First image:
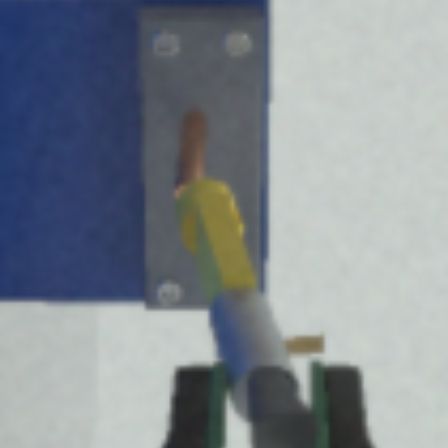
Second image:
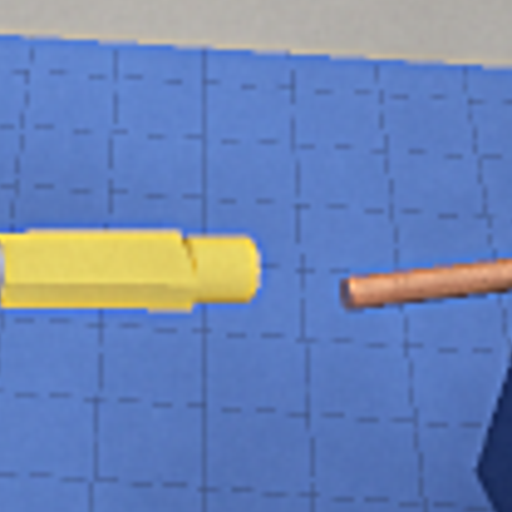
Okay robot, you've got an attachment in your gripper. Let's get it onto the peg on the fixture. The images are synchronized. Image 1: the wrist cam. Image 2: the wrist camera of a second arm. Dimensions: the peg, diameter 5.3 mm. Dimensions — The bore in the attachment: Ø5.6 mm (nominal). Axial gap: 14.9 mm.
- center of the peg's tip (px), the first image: (188, 198)
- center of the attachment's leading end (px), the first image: (203, 205)
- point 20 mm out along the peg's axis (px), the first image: (185, 244)
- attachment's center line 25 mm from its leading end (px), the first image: (224, 268)
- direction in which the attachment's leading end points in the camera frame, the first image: [-0.17, -0.40, 0.90]
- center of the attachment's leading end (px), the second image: (248, 269)
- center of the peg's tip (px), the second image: (345, 294)
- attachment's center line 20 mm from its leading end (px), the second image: (126, 269)
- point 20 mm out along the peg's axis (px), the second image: (223, 309)
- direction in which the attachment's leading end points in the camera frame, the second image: [0.97, -0.02, 0.25]
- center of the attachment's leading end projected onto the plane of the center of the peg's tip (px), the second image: (339, 259)
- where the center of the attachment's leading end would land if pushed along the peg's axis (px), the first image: (205, 173)
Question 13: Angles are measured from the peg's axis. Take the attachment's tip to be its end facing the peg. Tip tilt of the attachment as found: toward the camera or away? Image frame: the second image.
As found, the tip is tilted 5.8° away from the camera.
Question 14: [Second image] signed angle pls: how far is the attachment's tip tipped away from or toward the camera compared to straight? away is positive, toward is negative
+5.8°
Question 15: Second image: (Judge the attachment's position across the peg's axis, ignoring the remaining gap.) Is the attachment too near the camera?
No
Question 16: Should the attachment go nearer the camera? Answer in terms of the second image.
Yes
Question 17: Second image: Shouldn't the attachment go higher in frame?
No
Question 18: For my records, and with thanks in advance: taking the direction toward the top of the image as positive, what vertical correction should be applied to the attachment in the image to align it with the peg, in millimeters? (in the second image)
-5.6 mm
